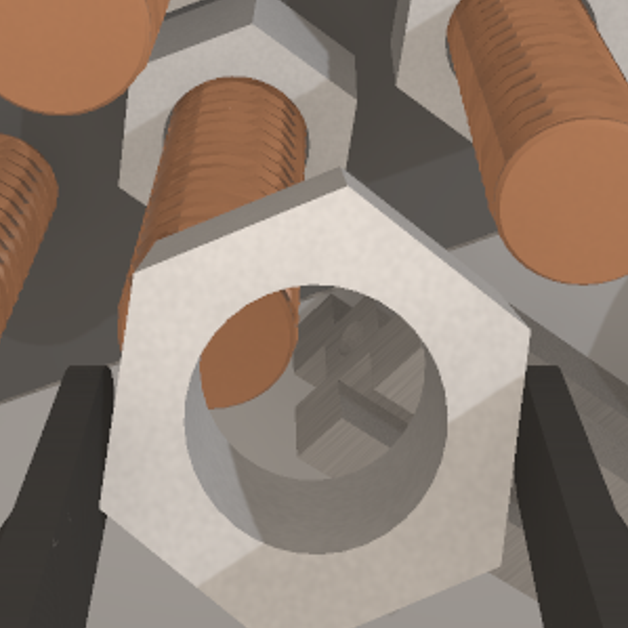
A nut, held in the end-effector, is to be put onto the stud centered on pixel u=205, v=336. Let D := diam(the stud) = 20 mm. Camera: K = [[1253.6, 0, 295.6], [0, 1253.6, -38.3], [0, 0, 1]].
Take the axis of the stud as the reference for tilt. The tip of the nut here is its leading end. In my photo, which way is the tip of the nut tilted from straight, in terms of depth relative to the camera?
Away from the camera

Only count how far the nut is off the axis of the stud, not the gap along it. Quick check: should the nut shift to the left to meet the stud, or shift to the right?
It should shift to the left.

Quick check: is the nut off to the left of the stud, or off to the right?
It's off to the right.

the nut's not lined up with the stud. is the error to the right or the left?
to the right

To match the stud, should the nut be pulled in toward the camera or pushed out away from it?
Pushed out
